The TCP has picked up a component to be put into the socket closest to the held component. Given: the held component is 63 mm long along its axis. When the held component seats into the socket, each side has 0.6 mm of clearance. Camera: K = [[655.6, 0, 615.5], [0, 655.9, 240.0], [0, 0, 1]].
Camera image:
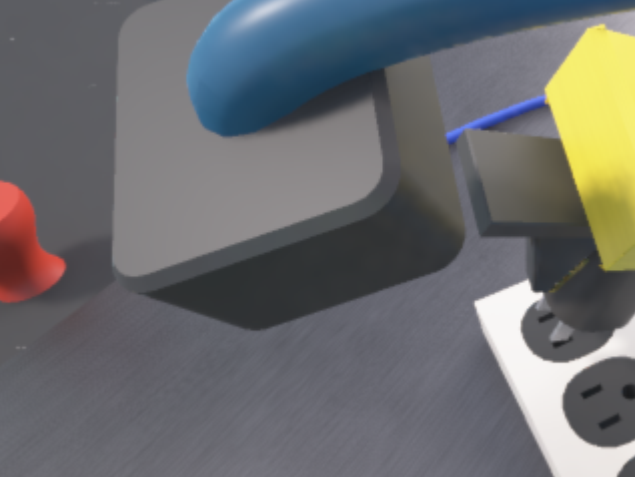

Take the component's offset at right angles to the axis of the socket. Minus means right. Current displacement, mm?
1.5 mm

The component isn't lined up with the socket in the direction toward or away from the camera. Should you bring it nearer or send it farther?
Farther

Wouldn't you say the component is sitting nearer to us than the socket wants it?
Yes

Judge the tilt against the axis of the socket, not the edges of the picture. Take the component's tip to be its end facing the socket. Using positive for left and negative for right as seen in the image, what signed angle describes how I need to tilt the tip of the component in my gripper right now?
-30°
